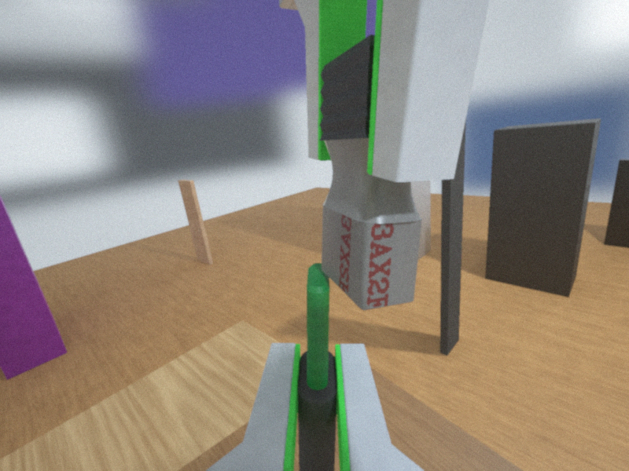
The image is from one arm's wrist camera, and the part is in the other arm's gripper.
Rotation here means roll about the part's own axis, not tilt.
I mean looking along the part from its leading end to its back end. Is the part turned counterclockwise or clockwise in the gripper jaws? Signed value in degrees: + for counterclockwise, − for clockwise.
0.1

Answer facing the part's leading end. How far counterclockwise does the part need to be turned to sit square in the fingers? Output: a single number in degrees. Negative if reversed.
-0.1
